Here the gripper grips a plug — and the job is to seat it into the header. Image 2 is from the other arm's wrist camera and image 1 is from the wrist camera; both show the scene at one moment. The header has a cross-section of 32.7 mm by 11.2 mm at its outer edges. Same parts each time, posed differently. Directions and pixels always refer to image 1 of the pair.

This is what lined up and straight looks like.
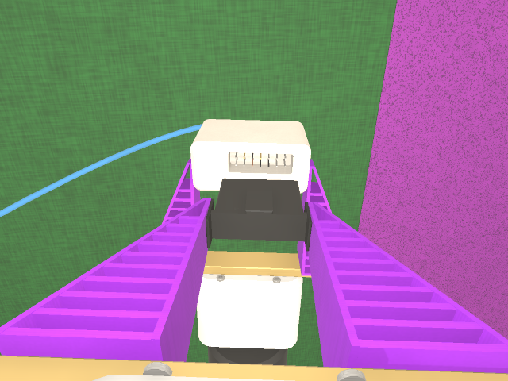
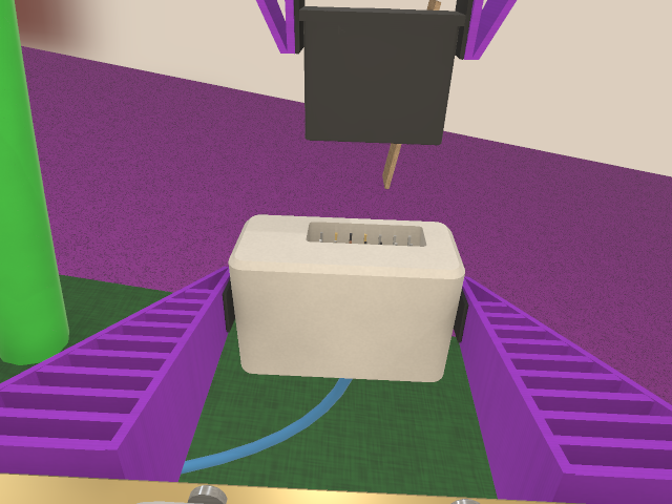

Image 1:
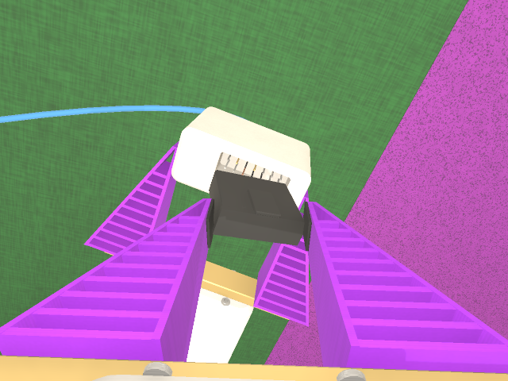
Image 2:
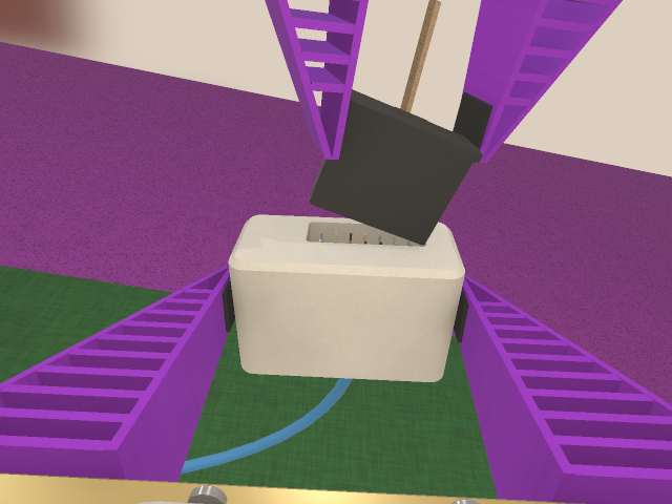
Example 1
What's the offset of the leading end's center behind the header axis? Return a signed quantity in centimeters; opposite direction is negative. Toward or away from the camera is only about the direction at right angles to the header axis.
0.25

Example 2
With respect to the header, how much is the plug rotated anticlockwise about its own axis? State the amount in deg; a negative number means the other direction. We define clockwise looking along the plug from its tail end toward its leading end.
0.2

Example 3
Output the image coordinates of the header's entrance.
(252, 175)

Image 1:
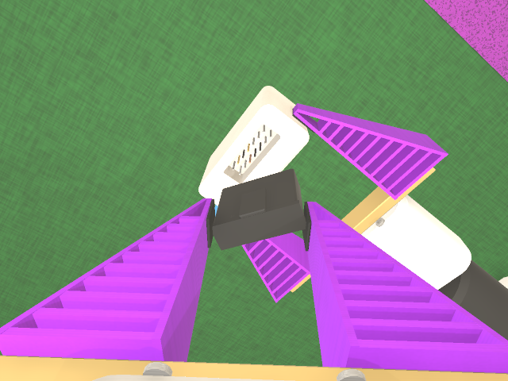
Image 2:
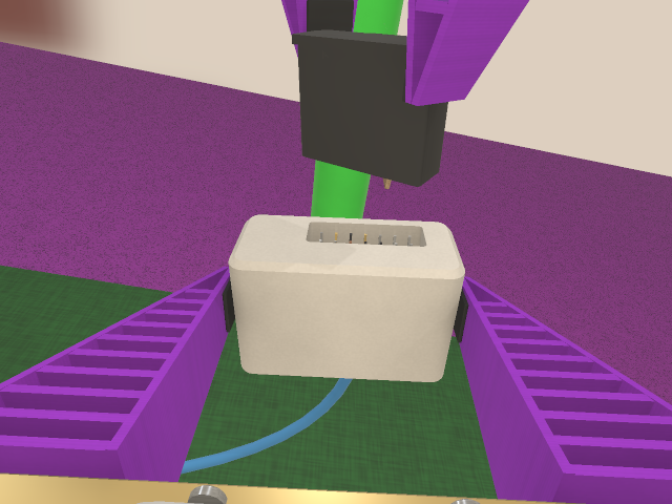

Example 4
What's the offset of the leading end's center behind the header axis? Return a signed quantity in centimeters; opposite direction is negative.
0.49

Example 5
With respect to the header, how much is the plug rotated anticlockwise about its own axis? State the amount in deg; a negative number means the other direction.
-32.9

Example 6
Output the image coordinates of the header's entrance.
(251, 155)

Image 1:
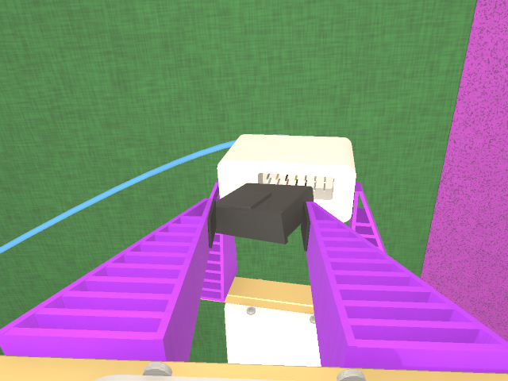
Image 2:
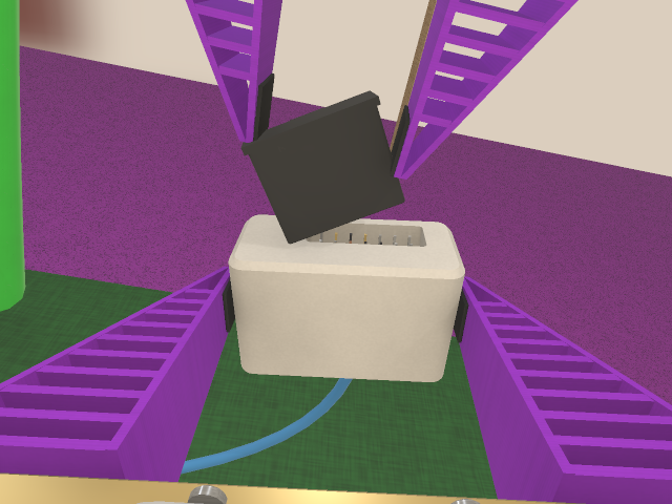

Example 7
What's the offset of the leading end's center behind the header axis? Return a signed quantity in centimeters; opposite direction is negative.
0.32

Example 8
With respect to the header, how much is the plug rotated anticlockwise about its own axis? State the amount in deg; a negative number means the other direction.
9.7

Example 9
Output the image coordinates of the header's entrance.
(294, 186)

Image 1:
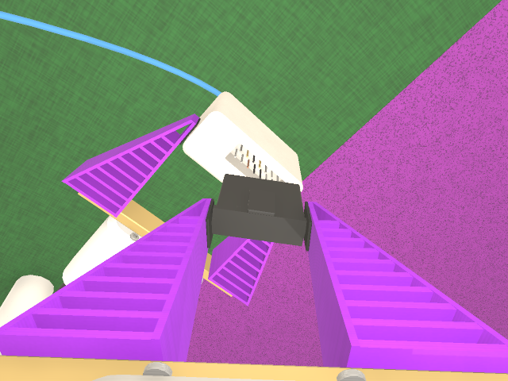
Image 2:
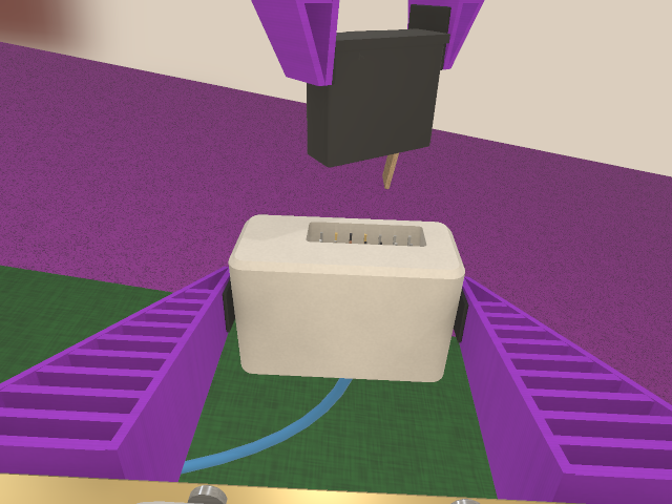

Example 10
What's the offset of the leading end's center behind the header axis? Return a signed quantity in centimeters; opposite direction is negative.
-0.30

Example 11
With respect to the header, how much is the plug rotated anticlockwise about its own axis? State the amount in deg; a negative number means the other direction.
34.5

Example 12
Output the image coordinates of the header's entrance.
(256, 171)

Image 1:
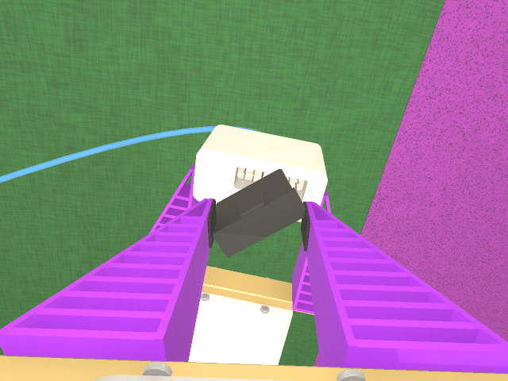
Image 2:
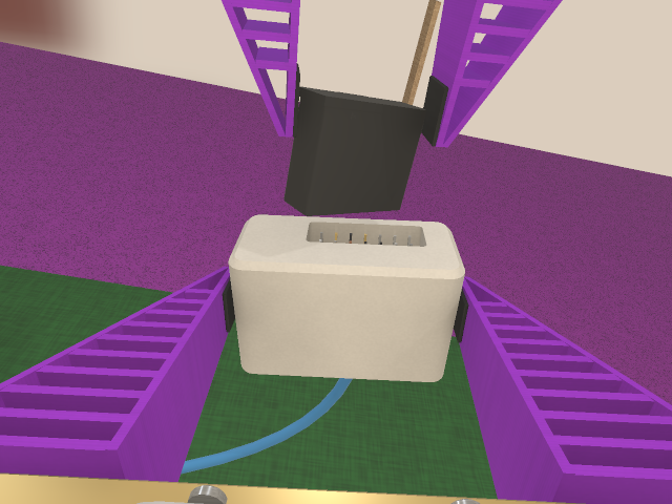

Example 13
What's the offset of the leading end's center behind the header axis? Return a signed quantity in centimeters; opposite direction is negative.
0.20

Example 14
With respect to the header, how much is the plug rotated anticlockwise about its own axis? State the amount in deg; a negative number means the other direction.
38.5

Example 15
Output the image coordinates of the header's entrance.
(270, 184)
